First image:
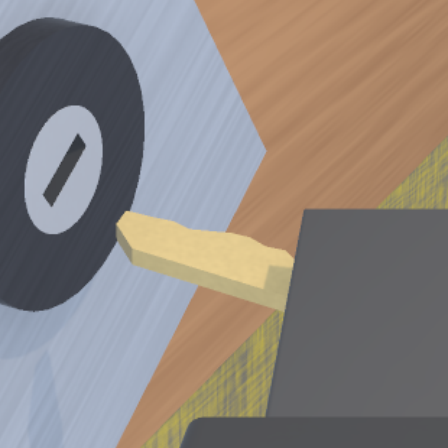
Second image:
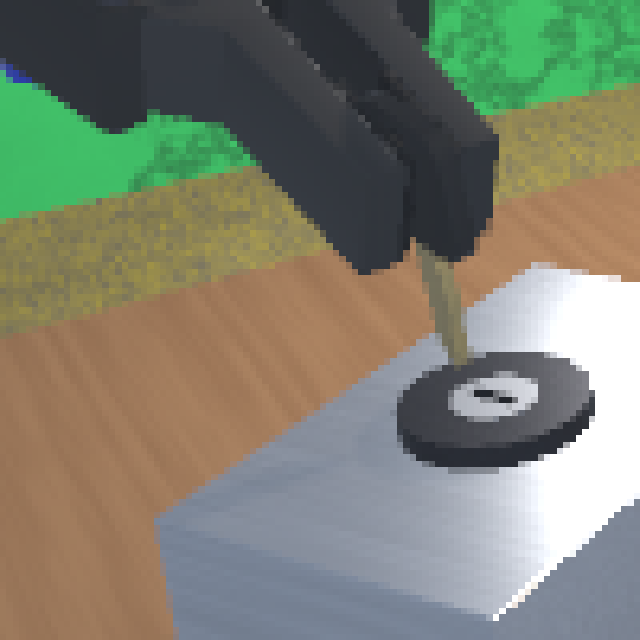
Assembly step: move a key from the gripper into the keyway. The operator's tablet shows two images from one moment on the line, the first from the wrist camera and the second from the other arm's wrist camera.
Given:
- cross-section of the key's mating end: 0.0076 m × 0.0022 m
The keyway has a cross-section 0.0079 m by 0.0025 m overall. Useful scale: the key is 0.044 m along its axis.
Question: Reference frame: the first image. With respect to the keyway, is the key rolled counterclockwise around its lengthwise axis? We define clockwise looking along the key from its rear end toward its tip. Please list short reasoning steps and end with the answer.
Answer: Across its tip, its midline runs from [121, 217] to [121, 233]
Matched to the keyway, that would run from [119, 220] to [123, 230]
So it's rolled about 21° clockwise
Answer: No

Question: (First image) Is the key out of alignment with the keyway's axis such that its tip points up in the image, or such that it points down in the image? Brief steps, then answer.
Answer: Tip at [121, 225]
10 mm back along its center line: [212, 253]
If it were straight, that would be at [206, 247]
The difference has a component of 4.3 px down in the image
At about 9.81 px/mm, that's 4.3 / 9.81 = 0.4 mm
Its rear end leans asin(0.4 / 10) = 2° that way, so its tip points up in the image
Answer: Up

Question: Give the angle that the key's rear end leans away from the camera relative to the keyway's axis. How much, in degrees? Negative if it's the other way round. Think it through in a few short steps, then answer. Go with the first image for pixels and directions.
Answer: If it were straight, the key would be seen about 60° from end-on
It's seen about 71° from end-on
Its rear end leans 71 - 60 = 11° away from the camera, so its tip points toward the camera
Answer: 11

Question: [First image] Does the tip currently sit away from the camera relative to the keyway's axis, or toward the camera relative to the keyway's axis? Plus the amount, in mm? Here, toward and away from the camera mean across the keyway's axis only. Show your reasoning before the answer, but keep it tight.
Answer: The first image: tip at [121, 225], keyway at [64, 170]
The second image: tip at [461, 359], keyway at [494, 396]
Let g be the gap along the axis, d the offset away from the first image's camera, and s the offset downward in the first image
s ≈ 4.1 mm
In the first image it looks 6.8 mm out along the axis: 0.85 g + 0.53 d - 0.01 s = 6.8
In the second image it looks 6.2 mm out along the axis: 0.89 g - 0.45 d + 0.12 s = 6.2
Solving: g = 7.1 mm, d = 1.4 mm
Answer: Away, 1.4 mm
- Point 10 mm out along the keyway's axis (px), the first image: [148, 191]
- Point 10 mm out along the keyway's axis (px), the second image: [487, 338]
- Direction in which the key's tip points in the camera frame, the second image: [0.12, 0.86, 0.49]
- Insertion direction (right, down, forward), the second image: [0.06, 0.94, 0.33]
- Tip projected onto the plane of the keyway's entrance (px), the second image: [466, 402]
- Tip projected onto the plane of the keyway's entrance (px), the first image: [62, 209]
